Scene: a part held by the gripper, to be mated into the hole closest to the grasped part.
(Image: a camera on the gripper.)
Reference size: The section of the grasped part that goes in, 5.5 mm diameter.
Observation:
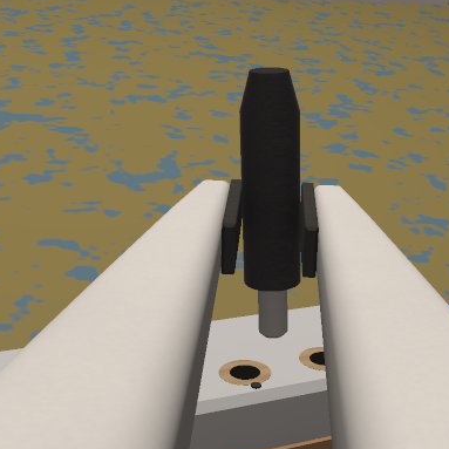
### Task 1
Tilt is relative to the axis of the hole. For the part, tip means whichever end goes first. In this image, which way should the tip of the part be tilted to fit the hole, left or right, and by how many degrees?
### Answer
Left, 3 degrees
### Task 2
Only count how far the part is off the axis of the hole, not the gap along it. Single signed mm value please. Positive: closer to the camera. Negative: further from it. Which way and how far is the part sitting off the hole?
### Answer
3.2
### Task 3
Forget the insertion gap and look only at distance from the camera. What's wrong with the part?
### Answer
Too close to the camera.
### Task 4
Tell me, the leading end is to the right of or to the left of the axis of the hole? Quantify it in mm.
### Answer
Right, 5.2 mm
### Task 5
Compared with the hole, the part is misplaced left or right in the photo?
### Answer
Right
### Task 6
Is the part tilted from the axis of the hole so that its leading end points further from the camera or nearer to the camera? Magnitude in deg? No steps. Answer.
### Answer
0°
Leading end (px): [273, 334]
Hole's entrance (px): [245, 372]
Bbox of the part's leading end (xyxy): [263, 329, 283, 338]
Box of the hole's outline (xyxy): [229, 365, 260, 379]
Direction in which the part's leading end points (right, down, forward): [0.00, 0.94, 0.33]
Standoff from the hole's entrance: 10.1 mm
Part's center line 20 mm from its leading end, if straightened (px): [277, 234]
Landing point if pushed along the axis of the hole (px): [271, 381]
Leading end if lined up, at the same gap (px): [246, 325]
